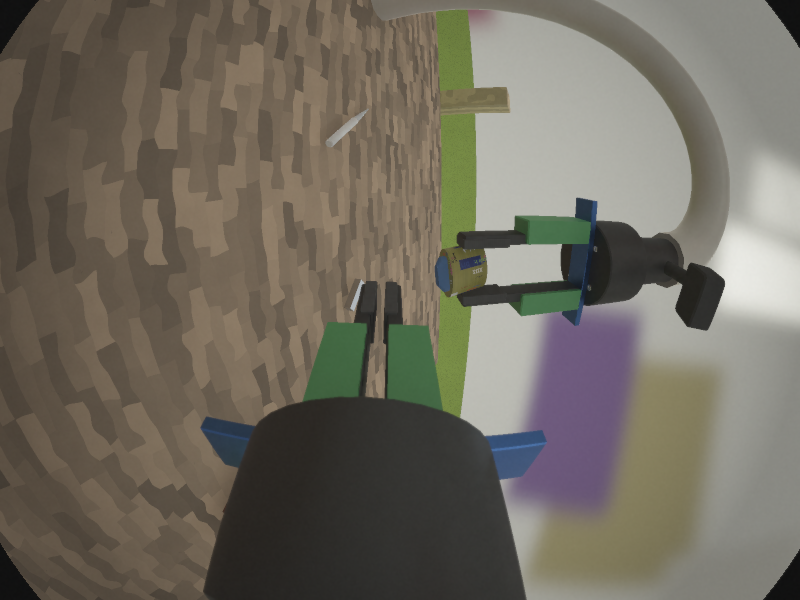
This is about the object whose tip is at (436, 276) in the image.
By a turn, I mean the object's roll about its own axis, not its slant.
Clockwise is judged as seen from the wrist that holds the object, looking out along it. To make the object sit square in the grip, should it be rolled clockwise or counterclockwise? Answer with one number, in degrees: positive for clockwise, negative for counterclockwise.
-9
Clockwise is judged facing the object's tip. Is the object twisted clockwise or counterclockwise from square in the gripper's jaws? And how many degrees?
9 degrees counterclockwise
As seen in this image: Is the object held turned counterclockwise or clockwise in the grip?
Counterclockwise
